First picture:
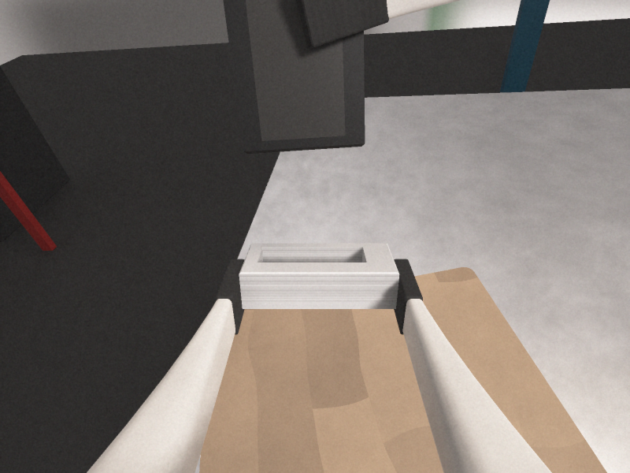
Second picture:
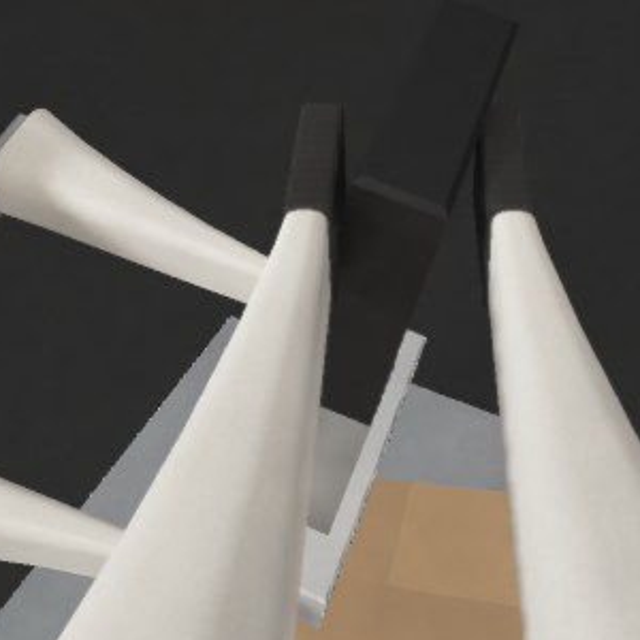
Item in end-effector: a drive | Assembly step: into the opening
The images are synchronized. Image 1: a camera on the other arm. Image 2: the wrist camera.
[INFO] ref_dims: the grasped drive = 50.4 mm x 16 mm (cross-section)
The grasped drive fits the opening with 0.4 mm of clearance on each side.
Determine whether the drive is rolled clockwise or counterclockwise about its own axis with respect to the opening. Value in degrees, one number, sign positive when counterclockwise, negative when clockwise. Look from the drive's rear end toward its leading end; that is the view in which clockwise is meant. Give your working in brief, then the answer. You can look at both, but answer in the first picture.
Across its leading end, its midline runs from (249, 151) to (359, 144)
Matched to the opening, that would run from (250, 150) to (359, 144)
So it's rolled about 1° counterclockwise
=> +1
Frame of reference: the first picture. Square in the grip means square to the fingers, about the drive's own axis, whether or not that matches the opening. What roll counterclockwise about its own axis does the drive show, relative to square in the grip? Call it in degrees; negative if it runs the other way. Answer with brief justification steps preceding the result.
Across its leading end, its midline runs from (249, 151) to (359, 144)
Square in the fingers, that would run from (249, 153) to (355, 141)
So it's rolled about 17° clockwise
=> -17
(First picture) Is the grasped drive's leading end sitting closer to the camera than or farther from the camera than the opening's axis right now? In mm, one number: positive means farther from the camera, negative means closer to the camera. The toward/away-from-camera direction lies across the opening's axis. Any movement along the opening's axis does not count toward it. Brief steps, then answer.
The first picture: leading end at (304, 147), opening at (312, 254)
The second picture: leading end at (372, 312), opening at (336, 423)
Let g be the gap along the axis, d the offset away from the first picture's camera, and s the offset to the right in the first picture
s ≈ -2.9 mm
In the first picture it looks 46.4 mm out along the axis: 0.9 g + 0.45 d = 46.4
In the second picture it looks 1.8 mm across the axis (right is positive): 0.99 d - 0.12 s = 1.8
Solving: g = 50.8 mm, d = 1.5 mm
=> +1.5
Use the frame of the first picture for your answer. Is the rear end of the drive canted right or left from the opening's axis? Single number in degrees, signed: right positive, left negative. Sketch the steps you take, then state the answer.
Leading end at (304, 147)
50 mm back along its center line: (295, 15)
If it were straight, that would be at (302, 14)
The difference has a component of 7.7 px left
At about 2.62 px/mm, that's 7.7 / 2.62 = 2.9 mm
Its rear end leans asin(2.9 / 50) = 3° that way, so its leading end points right
=> -3
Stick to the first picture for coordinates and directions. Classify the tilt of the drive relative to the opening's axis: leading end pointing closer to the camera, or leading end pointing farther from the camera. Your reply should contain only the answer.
Closer
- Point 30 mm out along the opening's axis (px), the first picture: (311, 195)
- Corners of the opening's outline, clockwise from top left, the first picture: (262, 246), (362, 246), (366, 262), (257, 262)
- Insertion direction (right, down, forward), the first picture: [0.00, 0.91, 0.42]
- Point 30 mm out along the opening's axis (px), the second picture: (350, 367)
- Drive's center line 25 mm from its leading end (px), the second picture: (394, 245)
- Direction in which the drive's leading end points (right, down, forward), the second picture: [-0.19, 0.71, 0.68]
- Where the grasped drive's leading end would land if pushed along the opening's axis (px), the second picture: (345, 415)
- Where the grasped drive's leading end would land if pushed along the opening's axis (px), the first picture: (306, 253)
